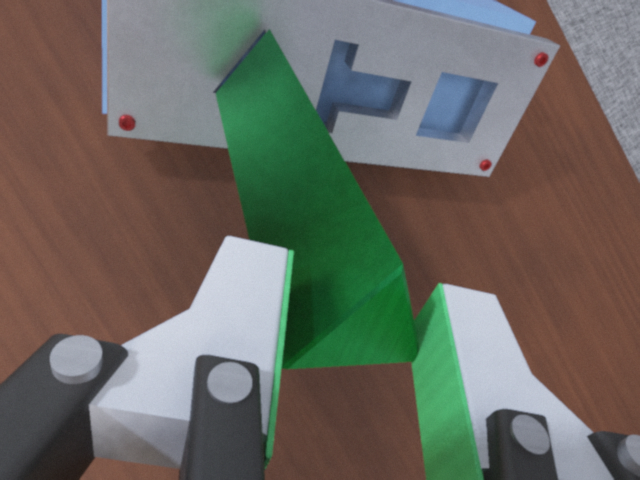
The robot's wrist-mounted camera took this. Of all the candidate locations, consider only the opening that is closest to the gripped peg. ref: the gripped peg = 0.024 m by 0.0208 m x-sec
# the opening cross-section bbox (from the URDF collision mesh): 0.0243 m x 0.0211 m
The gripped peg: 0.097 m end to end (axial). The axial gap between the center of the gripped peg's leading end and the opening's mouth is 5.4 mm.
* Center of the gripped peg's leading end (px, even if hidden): [259, 76]
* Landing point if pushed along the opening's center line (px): [256, 69]
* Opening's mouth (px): [256, 76]
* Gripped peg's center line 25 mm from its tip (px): [275, 114]

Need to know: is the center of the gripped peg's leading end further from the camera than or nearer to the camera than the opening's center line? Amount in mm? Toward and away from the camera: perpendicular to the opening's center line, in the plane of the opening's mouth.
Nearer, 1.8 mm

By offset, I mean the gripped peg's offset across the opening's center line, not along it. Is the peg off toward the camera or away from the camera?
toward the camera
